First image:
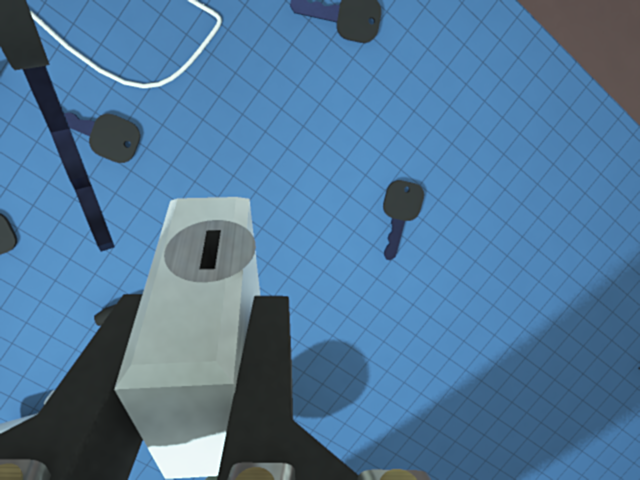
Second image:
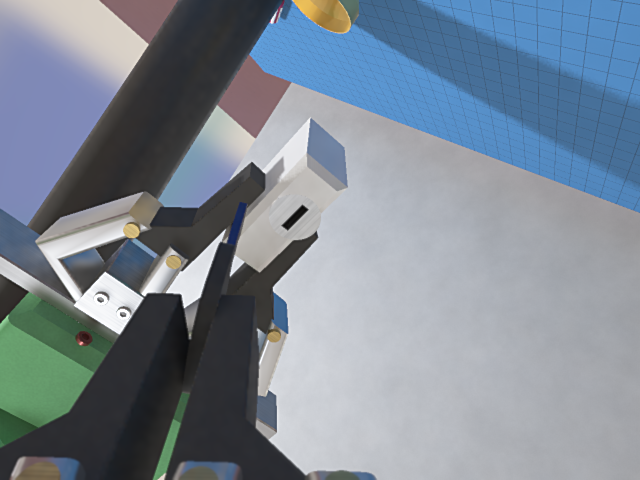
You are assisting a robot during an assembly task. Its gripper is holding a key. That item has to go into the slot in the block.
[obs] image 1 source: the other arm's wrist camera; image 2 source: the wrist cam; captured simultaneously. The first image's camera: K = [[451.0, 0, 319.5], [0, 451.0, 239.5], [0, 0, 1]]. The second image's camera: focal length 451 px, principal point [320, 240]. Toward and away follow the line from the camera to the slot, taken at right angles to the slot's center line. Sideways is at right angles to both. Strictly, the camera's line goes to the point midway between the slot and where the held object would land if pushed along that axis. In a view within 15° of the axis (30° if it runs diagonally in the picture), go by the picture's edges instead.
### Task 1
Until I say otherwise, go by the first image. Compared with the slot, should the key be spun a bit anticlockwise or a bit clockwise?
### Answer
clockwise

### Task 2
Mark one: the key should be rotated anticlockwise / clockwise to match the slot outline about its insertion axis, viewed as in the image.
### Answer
clockwise

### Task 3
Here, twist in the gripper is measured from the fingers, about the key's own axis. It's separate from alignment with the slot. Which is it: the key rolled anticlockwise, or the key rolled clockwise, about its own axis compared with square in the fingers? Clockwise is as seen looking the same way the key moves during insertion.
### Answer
clockwise
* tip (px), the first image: [106, 244]
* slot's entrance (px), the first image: [210, 249]
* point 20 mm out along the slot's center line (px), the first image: [188, 142]
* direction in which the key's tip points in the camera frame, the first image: [-0.03, 0.74, 0.68]
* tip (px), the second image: [242, 211]
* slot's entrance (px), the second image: [295, 217]
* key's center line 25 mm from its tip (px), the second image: [225, 267]
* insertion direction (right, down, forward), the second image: [0.01, -0.54, 0.84]
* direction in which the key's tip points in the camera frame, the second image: [0.01, -0.55, 0.84]
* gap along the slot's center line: 6.3 mm
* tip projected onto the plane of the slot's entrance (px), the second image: [246, 200]
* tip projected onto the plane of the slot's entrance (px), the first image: [118, 273]

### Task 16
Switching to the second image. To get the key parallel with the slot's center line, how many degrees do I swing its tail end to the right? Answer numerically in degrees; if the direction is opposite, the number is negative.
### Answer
-1
